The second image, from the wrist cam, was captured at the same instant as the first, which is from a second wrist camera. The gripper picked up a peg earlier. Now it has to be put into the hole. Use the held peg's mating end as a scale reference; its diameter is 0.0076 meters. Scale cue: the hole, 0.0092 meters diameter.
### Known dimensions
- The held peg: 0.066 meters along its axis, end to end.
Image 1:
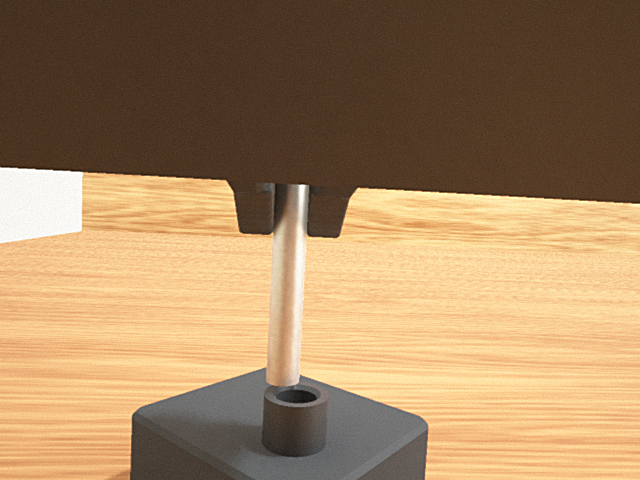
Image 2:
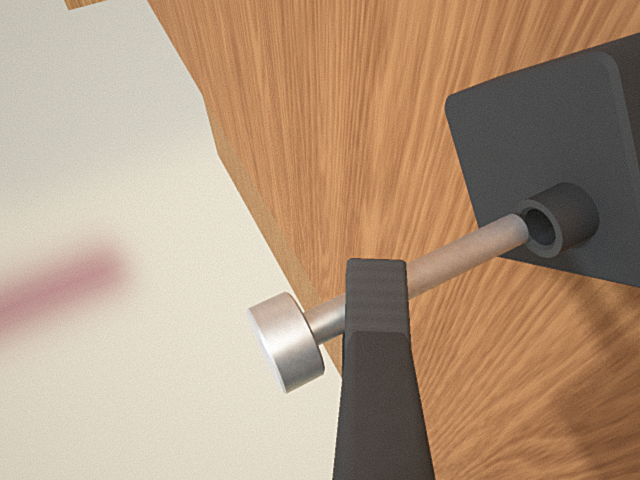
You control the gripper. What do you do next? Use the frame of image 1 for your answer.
Shift the peg 3.3 mm right and 3.4 mm towards the camera. Then slide it straight in.
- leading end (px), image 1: (282, 380)
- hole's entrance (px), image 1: (296, 393)
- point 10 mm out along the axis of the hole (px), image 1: (298, 349)
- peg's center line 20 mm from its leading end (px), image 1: (286, 293)
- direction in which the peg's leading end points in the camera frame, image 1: [-0.05, 1.00, 0.07]
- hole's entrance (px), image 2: (536, 228)
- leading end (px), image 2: (516, 228)
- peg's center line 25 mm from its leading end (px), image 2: (429, 271)
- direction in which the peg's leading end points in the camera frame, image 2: [0.89, -0.39, 0.26]
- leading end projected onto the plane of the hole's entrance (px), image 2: (521, 225)
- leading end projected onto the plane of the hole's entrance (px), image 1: (282, 387)
